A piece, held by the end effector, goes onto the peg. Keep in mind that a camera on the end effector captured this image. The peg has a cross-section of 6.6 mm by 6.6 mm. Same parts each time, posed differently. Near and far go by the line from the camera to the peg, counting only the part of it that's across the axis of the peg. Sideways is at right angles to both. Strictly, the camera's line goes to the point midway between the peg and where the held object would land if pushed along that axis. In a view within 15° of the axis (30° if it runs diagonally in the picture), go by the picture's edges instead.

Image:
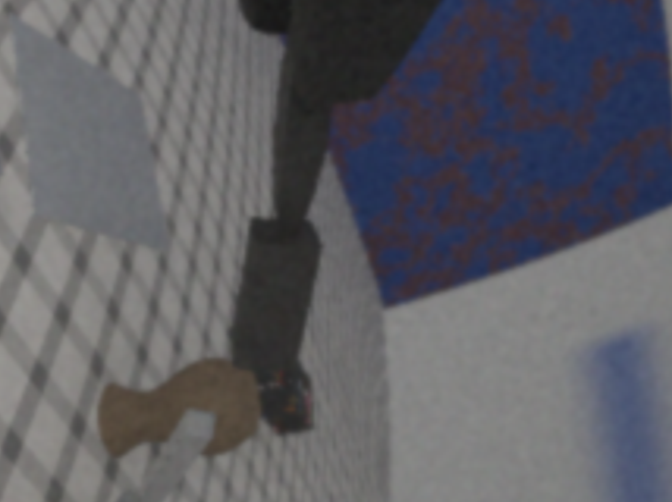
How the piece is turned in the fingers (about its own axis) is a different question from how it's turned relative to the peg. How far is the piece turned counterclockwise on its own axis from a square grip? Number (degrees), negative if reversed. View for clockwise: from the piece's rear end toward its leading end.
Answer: -24.3

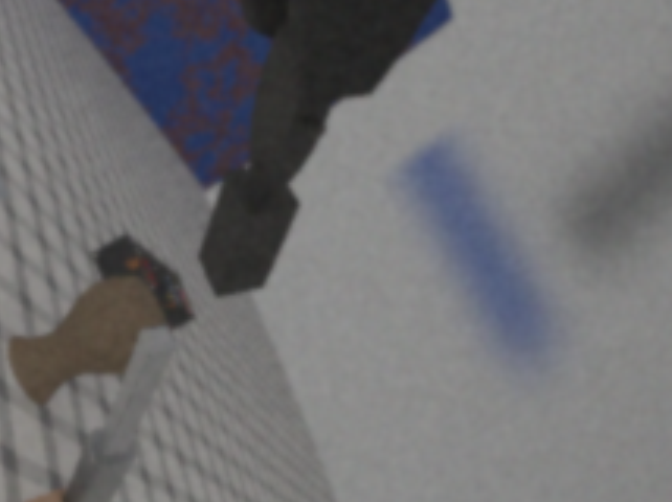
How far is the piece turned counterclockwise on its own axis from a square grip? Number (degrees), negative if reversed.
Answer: 0.0

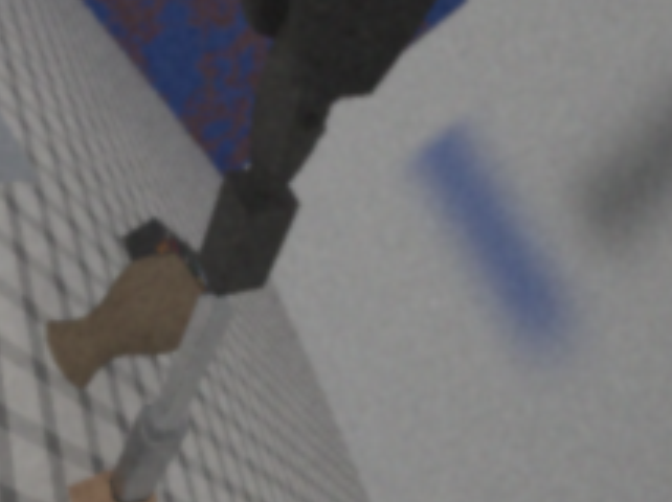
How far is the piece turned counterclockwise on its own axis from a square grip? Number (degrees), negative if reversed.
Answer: 0.0

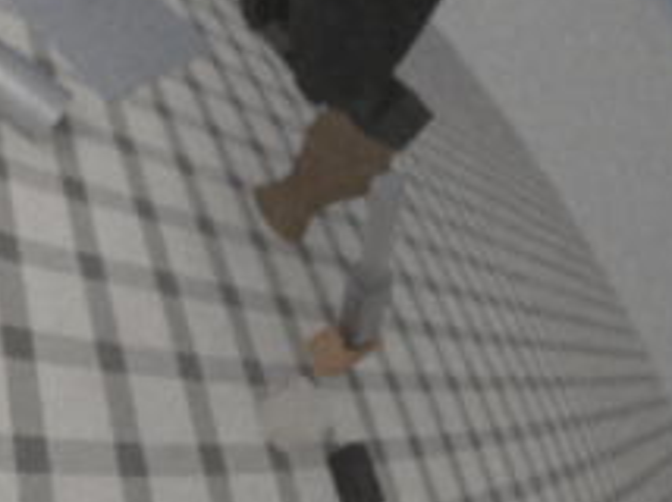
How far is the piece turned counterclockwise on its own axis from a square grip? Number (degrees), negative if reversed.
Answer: 1.2

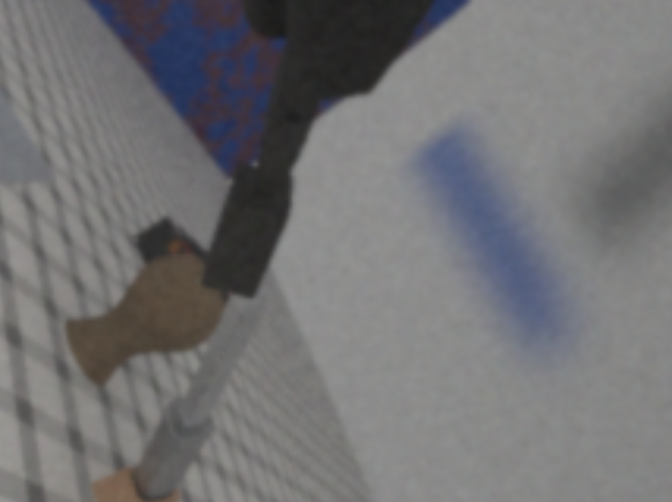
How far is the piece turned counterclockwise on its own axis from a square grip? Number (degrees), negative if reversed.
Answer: -31.0

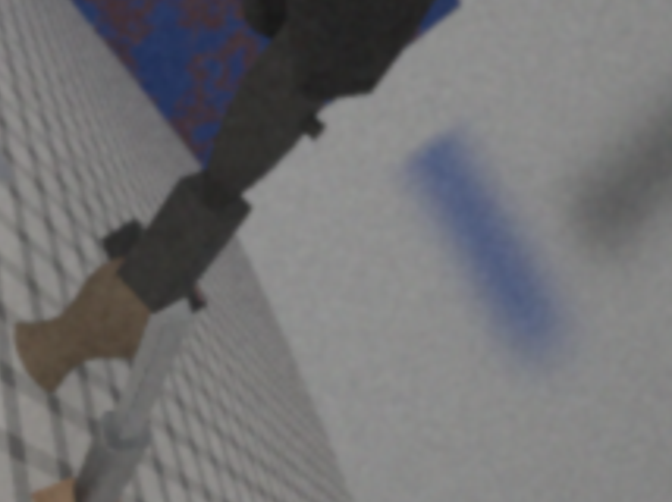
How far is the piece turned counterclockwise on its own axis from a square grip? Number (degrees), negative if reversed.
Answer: 27.0
